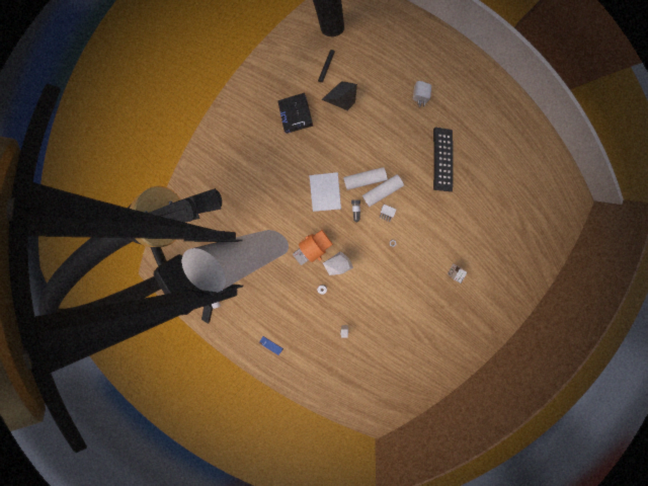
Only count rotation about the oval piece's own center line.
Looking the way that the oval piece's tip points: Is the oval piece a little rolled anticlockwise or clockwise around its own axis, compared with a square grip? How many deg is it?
clockwise, 21 deg

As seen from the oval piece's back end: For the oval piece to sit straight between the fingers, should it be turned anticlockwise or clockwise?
anticlockwise
